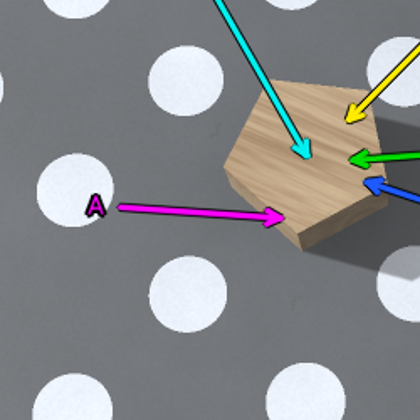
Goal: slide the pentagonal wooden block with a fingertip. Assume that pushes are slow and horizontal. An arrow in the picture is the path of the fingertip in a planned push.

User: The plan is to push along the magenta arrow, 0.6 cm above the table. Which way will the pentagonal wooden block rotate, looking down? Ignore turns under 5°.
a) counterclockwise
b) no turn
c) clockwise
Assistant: a
